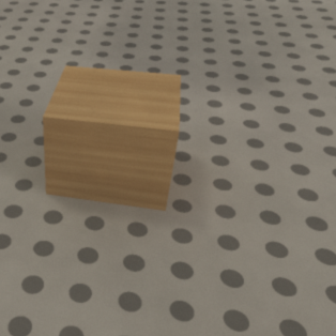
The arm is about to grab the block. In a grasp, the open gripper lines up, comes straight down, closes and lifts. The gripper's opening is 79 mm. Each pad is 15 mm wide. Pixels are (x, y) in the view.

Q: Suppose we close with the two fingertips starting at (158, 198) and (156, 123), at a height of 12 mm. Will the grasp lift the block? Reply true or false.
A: true
